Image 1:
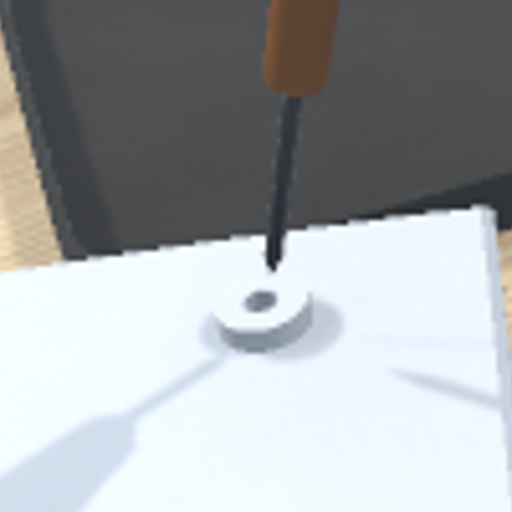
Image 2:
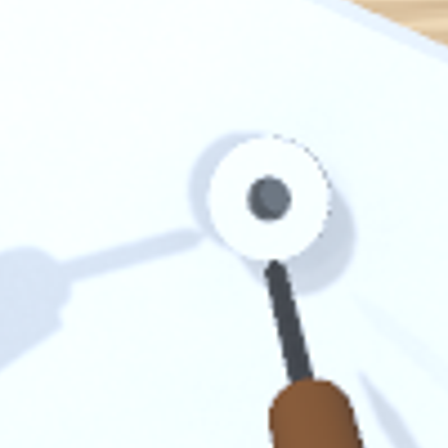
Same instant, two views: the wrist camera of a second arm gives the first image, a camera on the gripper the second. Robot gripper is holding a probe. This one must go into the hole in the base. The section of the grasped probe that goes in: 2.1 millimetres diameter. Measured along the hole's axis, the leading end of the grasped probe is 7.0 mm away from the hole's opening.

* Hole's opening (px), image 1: (260, 300)
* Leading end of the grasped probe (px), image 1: (271, 273)
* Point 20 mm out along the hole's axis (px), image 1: (228, 161)
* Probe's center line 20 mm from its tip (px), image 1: (286, 152)
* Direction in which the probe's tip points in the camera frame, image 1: [-0.16, 0.53, 0.83]
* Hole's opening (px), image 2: (268, 199)
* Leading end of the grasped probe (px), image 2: (272, 260)
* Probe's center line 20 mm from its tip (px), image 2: (295, 353)
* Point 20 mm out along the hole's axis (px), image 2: (255, 207)
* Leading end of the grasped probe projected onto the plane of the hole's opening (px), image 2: (276, 255)
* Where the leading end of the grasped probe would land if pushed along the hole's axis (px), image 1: (282, 320)
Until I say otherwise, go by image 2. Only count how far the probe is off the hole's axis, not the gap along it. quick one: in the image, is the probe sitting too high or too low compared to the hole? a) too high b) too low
b
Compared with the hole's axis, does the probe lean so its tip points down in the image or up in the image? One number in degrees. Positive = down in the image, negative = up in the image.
-18
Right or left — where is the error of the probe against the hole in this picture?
Right
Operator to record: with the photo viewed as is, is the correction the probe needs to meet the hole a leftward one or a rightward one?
Leftward
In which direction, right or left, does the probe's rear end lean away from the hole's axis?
Right
